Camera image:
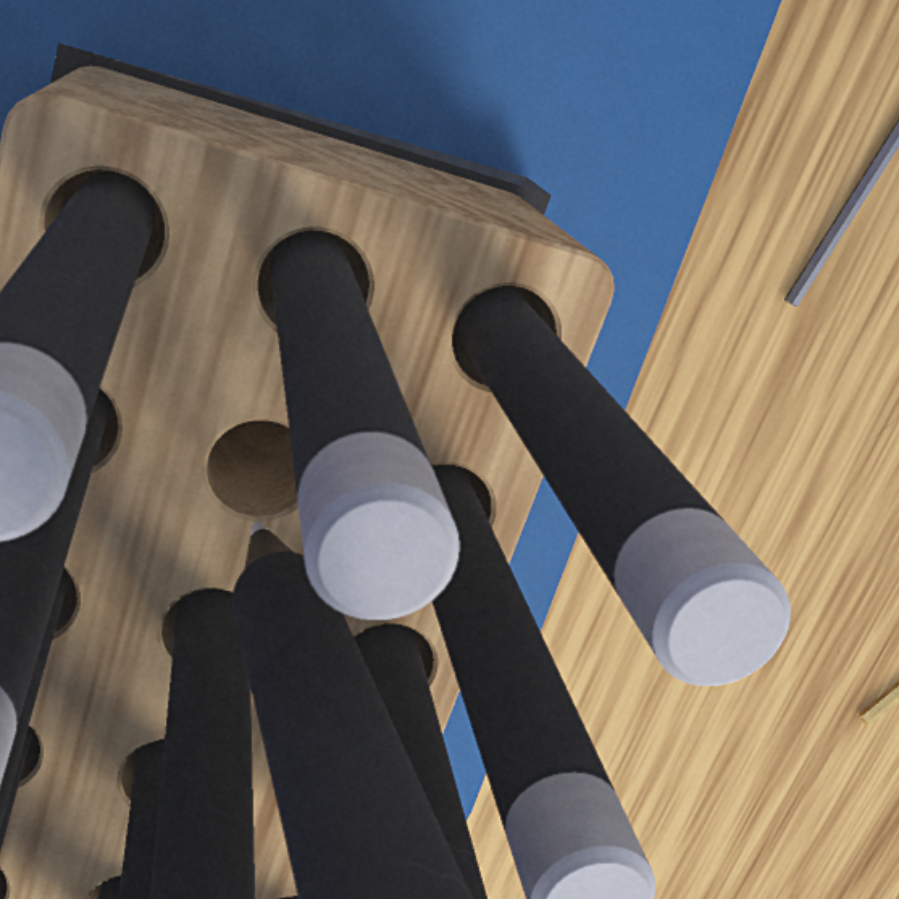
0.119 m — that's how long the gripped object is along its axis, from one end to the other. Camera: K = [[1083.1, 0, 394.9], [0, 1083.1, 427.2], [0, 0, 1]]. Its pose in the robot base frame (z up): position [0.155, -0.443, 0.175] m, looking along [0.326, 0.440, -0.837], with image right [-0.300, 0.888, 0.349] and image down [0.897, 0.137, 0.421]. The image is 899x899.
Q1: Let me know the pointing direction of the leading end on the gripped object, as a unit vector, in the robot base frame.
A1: [0.15, 0.17, -0.97]
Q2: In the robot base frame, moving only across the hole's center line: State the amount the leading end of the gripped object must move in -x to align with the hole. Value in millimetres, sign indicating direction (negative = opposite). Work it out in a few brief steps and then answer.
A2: Move right ≈ 0.8 mm, along [-0.30, 0.93, 0.22]
Move away from the camera ≈ -3.7 mm, along [0.96, 0.29, 0.07]
x: 0.8 × -0.3 + -3.7 × 0.96 = -3.8 mm
Answer: 3.8
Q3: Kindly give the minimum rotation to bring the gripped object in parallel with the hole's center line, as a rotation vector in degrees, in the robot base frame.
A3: [3, 8, 2]
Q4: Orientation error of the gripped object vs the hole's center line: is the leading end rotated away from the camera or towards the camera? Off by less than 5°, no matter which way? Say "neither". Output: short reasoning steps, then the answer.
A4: Leading end at [257, 525]
50 mm back along its center line: [313, 691]
If it were straight, that would be at [266, 750]
The difference has a component of 51.7 px towards the camera
At about 8.11 px/mm, that's 51.7 / 8.11 = 6.4 mm
Its tail end leans asin(6.4 / 50) = 7° that way, so its leading end points away from the camera
Answer: Away
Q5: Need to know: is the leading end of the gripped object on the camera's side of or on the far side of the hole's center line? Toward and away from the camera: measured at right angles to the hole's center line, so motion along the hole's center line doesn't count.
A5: Far side
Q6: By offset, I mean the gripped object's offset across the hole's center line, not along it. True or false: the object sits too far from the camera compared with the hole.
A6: True
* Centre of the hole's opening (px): [260, 470]
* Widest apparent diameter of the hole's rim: 106 px
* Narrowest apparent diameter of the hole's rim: 95 px
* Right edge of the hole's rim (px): [313, 468]
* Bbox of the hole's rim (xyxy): [207, 422, 312, 517]
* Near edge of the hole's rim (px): [258, 421]
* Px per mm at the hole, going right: 6.6
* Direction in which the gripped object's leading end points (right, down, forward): [-0.23, -0.25, 0.94]
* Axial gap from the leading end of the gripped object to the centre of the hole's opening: 10.6 mm
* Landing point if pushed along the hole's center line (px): [255, 493]
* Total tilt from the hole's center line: 9°
